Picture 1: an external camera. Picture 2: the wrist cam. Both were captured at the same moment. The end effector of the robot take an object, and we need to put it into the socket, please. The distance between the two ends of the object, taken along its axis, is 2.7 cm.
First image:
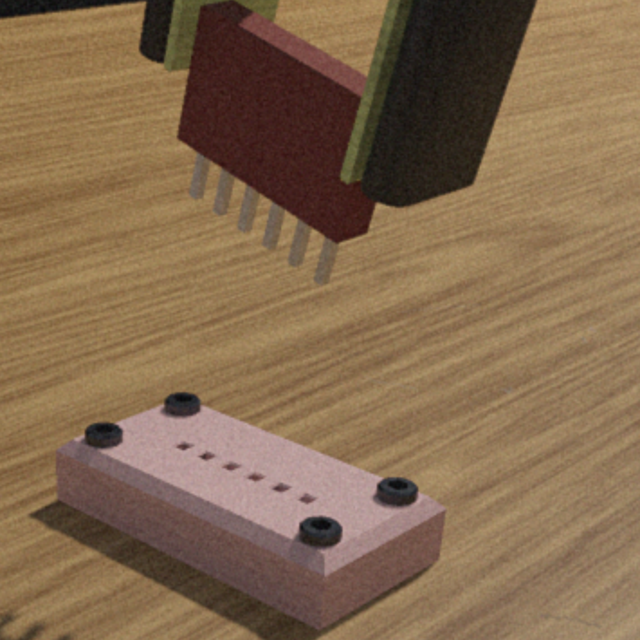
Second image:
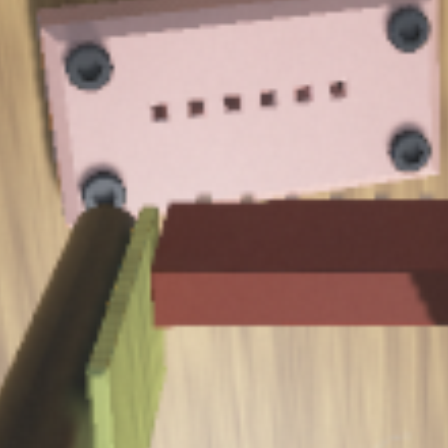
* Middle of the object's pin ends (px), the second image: [315, 199]
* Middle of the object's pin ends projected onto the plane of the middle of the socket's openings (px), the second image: [248, 100]
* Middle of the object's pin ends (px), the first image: [256, 237]
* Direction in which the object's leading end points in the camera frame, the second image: [-0.01, -0.36, 0.93]
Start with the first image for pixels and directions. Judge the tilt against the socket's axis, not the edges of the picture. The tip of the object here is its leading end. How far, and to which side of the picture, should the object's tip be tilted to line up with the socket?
9.1° to the right
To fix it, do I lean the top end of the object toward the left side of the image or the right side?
Left side
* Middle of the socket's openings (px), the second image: [250, 101]
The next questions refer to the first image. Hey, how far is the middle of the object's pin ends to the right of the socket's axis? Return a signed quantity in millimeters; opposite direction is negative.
0
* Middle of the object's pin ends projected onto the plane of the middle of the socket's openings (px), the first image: [243, 471]
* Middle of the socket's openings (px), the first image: [242, 471]
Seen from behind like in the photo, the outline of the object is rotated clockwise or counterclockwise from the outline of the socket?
clockwise
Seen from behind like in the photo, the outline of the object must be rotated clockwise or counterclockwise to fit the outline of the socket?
counterclockwise
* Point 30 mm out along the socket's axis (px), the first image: [253, 281]
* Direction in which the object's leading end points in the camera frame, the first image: [-0.17, 0.72, 0.68]
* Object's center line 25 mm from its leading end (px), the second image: [315, 291]
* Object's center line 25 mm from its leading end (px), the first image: [297, 63]
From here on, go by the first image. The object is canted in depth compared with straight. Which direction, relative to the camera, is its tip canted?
Away from the camera
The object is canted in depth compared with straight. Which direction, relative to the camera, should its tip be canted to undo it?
Toward the camera
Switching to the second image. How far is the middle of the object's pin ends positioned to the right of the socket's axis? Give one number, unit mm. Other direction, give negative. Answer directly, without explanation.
0
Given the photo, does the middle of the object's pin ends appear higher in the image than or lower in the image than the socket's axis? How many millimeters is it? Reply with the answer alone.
0 mm
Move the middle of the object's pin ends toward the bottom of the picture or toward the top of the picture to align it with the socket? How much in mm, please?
0 mm
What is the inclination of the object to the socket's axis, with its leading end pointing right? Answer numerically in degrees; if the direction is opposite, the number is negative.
14.6
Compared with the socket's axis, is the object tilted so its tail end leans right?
No
